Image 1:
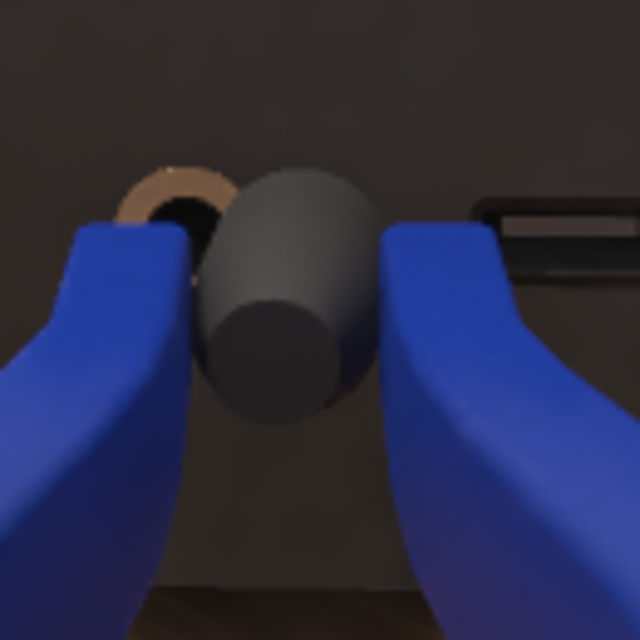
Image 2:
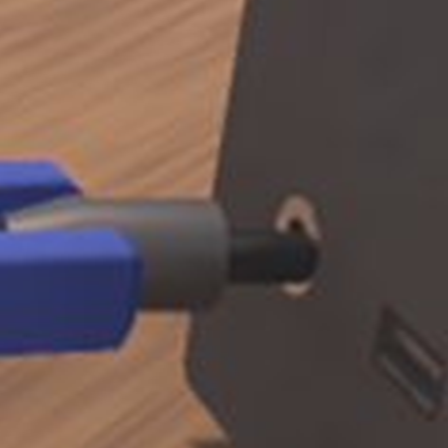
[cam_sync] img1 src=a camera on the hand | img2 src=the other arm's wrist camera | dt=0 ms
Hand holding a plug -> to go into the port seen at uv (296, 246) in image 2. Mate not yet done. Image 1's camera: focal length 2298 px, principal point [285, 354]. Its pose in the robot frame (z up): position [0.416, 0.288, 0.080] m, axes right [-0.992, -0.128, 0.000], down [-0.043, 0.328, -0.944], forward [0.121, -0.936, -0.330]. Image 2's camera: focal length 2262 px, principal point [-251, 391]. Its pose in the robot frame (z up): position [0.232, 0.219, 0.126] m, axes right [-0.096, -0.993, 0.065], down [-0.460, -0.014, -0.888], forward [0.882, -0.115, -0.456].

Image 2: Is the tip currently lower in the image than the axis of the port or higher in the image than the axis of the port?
Lower
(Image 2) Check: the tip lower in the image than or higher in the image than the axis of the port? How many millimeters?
Lower, 1 mm
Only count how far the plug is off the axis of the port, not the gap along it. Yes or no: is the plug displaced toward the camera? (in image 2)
Yes
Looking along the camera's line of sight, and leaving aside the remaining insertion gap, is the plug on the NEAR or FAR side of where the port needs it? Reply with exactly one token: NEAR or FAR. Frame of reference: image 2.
NEAR
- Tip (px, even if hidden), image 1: [314, 211]
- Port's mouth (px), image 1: [186, 237]
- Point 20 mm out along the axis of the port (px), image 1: [161, 328]
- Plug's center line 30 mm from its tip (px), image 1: [276, 350]
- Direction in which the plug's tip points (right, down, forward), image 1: [0.08, -0.32, 0.94]
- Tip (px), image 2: [311, 257]
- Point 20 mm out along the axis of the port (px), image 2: [115, 249]
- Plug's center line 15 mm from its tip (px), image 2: [168, 255]
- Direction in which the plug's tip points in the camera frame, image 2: [0.99, 0.00, 0.16]
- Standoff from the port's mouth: 3 mm
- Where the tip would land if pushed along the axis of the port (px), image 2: [336, 256]
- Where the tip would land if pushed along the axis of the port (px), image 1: [315, 200]
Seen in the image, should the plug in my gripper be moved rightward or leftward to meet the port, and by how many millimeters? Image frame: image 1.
Leftward, 8 mm
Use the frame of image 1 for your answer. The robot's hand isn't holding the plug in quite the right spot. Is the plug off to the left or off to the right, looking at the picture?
It's off to the right.
